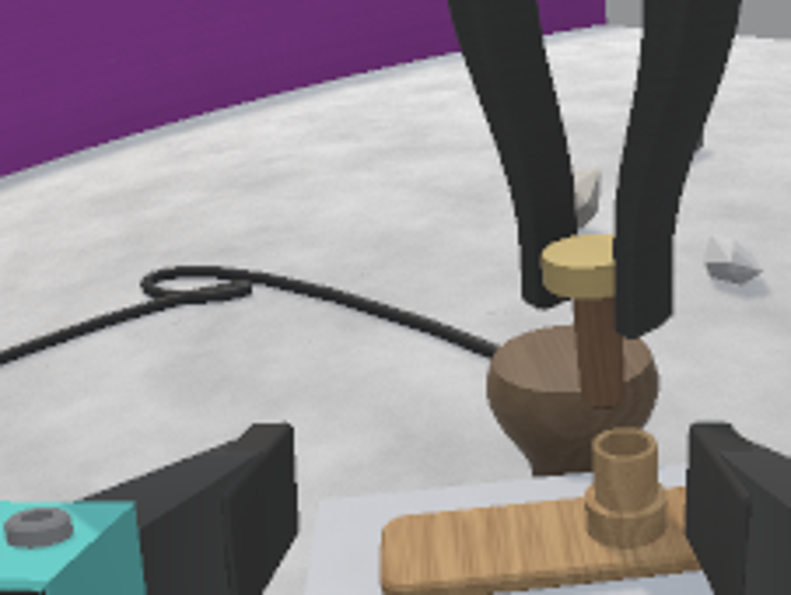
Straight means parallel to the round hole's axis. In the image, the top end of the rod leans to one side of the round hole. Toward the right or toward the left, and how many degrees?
Toward the left, 2°
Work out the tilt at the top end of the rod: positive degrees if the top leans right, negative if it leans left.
-2°
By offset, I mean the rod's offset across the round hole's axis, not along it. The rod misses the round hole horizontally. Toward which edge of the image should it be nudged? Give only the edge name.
right
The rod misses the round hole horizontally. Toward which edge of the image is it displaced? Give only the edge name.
left
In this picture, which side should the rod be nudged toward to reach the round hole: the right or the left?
It should be nudged toward the right.
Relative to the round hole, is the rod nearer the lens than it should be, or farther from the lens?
Farther
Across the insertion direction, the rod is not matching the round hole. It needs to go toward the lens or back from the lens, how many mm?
Toward the lens, 13.3 mm.
